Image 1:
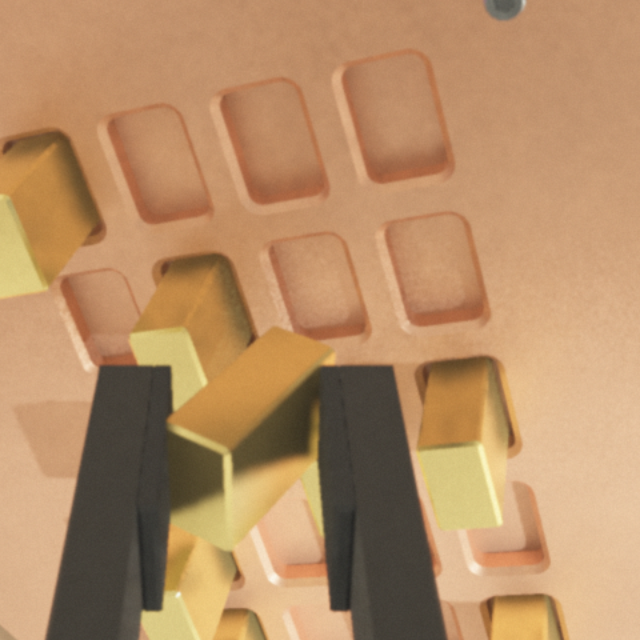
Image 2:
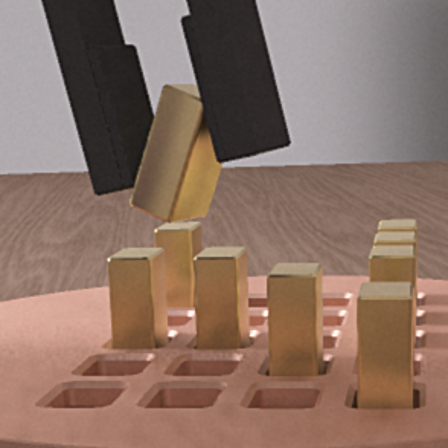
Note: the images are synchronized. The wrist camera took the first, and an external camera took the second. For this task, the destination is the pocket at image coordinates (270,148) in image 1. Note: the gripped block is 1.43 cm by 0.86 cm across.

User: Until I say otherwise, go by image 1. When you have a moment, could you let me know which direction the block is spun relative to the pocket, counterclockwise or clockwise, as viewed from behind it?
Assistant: Clockwise
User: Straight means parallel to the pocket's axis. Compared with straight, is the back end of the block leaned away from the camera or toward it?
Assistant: Away from the camera
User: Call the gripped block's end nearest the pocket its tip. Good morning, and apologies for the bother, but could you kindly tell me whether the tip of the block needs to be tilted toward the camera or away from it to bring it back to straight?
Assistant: Away
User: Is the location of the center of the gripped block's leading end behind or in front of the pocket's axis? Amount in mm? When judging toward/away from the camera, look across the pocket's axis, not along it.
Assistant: 12 mm behind
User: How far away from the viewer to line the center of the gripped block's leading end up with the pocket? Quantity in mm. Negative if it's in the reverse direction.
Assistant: -12
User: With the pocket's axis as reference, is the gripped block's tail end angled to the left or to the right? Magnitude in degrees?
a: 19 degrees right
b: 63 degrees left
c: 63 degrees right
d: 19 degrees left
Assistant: d
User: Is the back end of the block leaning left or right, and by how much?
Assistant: Left, 19°
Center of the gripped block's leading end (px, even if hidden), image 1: x=303, y=384
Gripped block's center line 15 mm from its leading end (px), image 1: x=229, y=456
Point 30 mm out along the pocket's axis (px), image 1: x=210, y=259
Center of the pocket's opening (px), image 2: x=183, y=394
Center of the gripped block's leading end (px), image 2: x=168, y=211
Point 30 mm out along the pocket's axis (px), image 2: x=174, y=209
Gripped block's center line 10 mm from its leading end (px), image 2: x=184, y=156
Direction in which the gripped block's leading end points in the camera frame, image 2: [-0.31, 0.88, 0.35]
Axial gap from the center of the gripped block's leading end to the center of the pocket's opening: 28 mm
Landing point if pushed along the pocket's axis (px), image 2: x=175, y=368
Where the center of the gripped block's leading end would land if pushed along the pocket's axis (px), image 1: x=343, y=267
